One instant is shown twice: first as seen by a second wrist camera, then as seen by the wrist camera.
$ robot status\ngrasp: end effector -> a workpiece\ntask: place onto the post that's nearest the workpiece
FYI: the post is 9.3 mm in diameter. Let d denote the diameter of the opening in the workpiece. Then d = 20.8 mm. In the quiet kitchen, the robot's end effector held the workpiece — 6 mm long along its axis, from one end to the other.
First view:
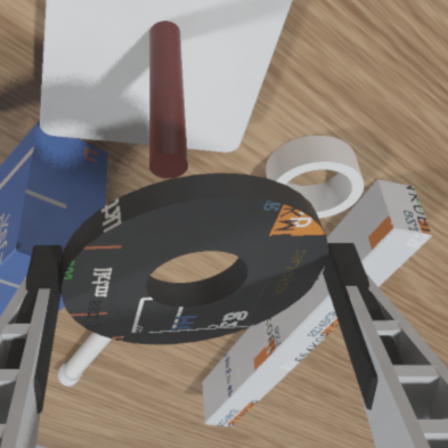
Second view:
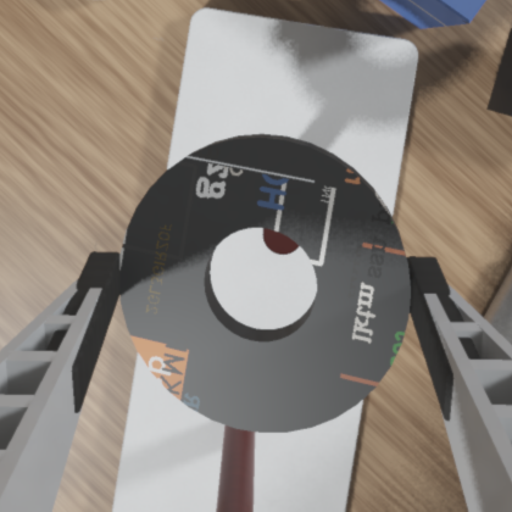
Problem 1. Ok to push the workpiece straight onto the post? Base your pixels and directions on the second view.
No. Tilt the workpiece's tail end 7° right, pivoting on its leading end. Move the workpiece 4 mm right. Then slide it straight on.
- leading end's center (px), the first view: (192, 255)
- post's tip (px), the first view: (168, 166)
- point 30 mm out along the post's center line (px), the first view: (172, 283)
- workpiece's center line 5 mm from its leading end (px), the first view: (196, 277)
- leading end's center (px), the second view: (263, 274)
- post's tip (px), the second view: (282, 234)
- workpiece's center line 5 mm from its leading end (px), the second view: (260, 283)
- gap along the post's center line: 24 mm
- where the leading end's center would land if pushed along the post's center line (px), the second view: (263, 238)
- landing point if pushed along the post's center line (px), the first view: (187, 163)
